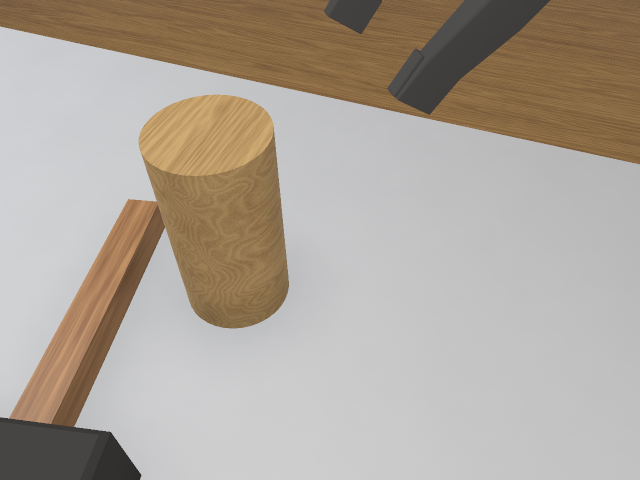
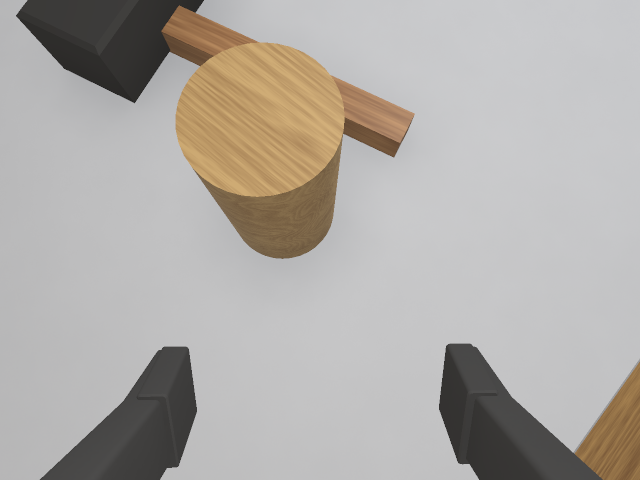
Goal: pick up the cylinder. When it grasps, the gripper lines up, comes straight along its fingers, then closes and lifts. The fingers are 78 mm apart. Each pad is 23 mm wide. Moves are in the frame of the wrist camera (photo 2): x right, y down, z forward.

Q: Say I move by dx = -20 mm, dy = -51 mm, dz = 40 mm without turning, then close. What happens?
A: It slips out as the fingers close.
